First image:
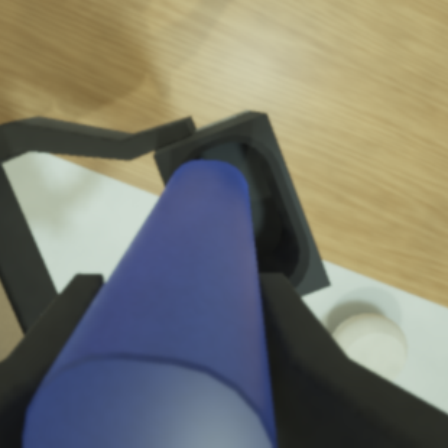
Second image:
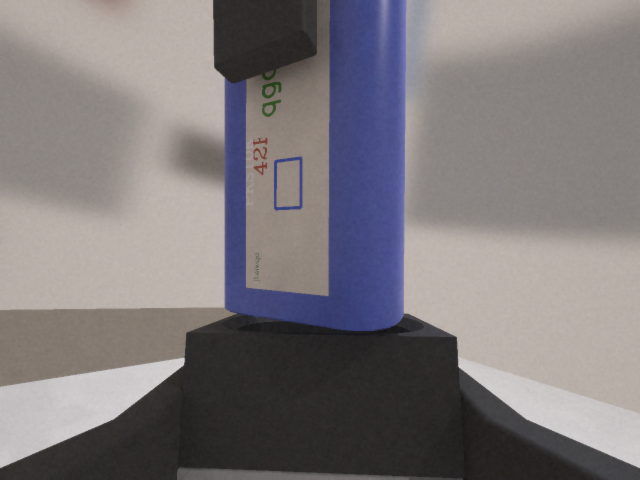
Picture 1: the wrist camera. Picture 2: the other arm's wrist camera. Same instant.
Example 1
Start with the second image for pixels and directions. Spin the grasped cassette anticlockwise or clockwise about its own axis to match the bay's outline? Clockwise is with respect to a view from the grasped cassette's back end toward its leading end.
anticlockwise
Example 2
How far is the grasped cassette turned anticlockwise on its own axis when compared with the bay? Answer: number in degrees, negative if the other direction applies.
-22
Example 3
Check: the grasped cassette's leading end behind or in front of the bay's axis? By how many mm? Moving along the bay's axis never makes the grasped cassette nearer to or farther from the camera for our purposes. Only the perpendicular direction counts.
in front, 8.9 mm
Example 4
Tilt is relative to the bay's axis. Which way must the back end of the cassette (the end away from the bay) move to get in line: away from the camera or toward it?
Away from the camera
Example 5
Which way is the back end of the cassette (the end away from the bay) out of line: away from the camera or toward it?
Toward it
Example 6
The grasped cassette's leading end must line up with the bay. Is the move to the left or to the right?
right
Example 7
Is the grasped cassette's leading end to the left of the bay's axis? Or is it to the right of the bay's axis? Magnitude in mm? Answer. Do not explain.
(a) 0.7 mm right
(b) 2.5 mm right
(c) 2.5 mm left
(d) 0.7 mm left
c
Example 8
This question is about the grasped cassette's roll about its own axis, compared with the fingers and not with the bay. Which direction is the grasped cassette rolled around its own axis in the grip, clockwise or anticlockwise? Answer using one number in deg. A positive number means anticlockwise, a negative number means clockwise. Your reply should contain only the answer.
-1
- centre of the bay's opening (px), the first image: (242, 221)
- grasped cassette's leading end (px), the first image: (207, 231)
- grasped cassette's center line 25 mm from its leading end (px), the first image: (197, 285)
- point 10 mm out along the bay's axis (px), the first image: (249, 234)
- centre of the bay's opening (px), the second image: (322, 320)
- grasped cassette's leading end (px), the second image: (310, 308)
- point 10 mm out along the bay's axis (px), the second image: (322, 276)
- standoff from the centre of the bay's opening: 3.7 mm
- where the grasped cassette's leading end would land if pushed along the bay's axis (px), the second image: (310, 328)
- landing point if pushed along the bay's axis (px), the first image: (206, 226)
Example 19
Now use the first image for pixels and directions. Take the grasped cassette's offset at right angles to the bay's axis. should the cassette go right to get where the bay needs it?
yes
